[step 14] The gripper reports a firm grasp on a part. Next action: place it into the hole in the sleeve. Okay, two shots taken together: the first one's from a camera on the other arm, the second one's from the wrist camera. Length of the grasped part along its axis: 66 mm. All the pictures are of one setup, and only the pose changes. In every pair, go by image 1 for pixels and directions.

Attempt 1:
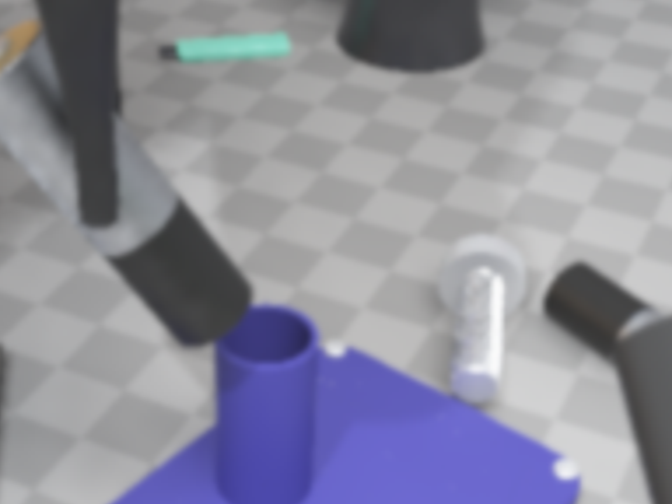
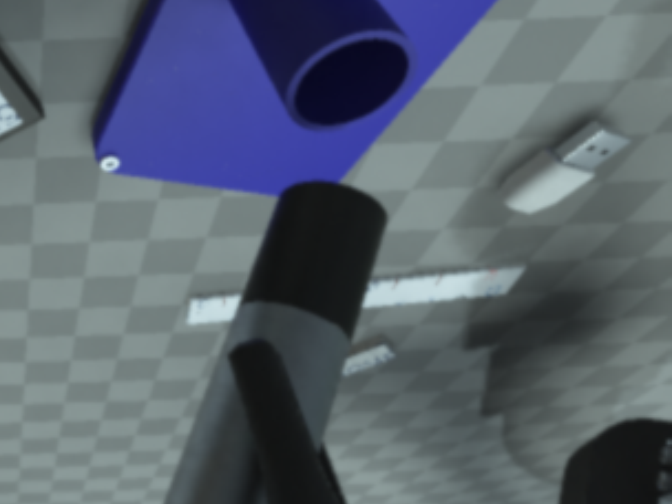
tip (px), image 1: (215, 314)
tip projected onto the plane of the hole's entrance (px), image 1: (216, 376)

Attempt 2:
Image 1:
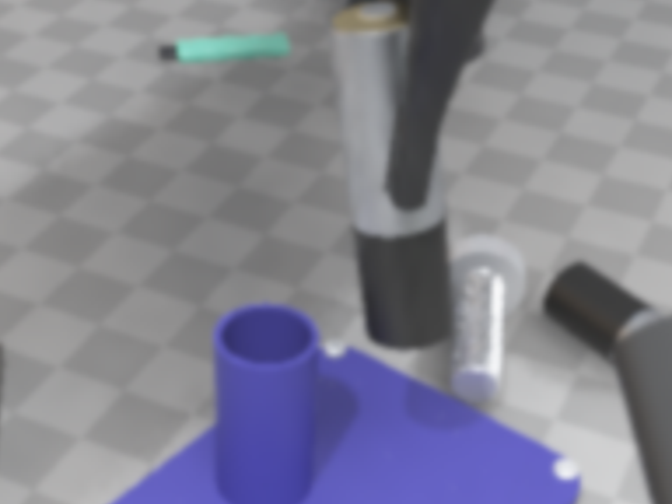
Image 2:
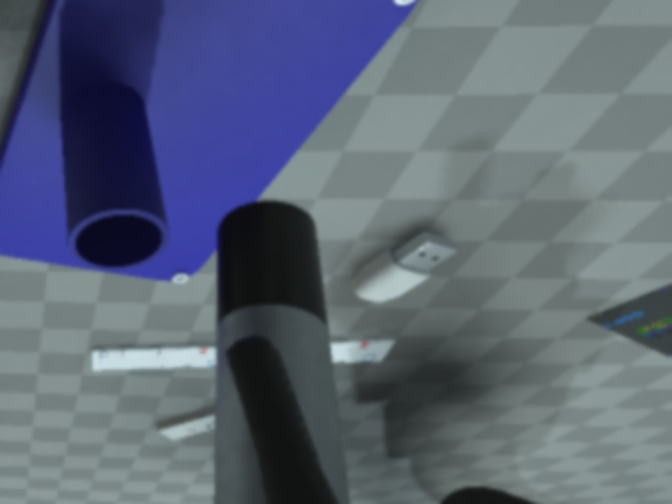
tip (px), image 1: (410, 328)
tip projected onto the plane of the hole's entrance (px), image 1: (408, 347)

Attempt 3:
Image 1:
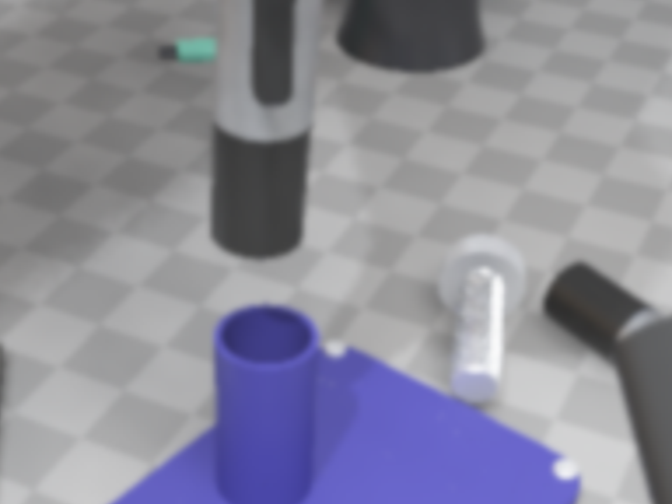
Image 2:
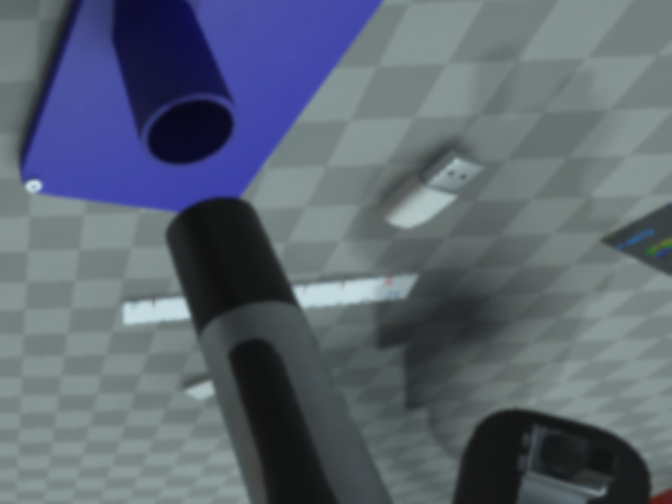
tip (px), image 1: (256, 235)
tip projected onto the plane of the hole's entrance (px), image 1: (255, 340)

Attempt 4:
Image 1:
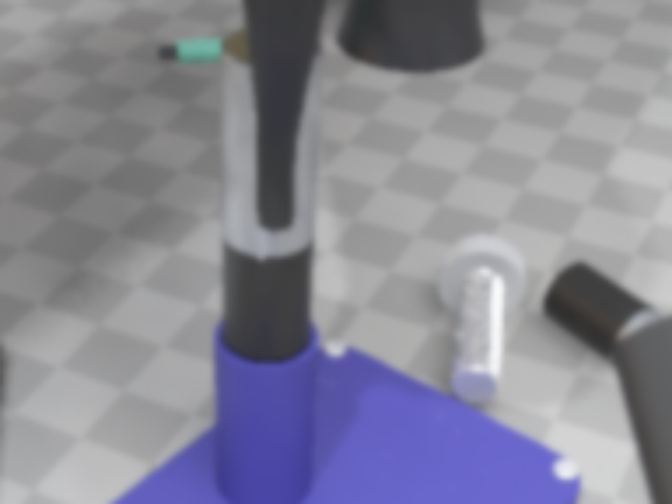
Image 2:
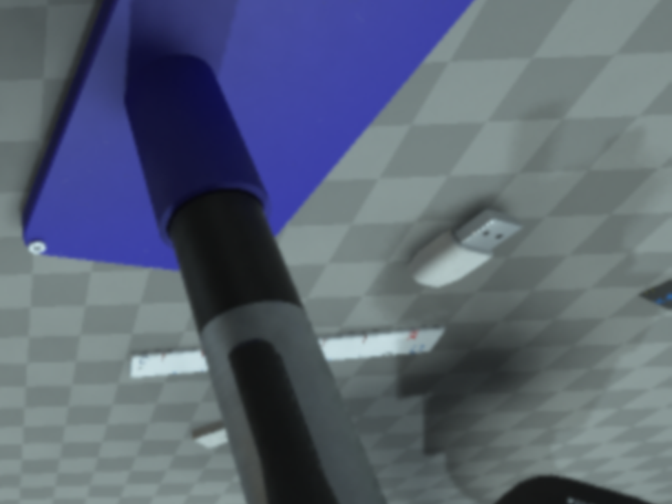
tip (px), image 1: (266, 333)
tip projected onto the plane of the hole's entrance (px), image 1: (266, 335)
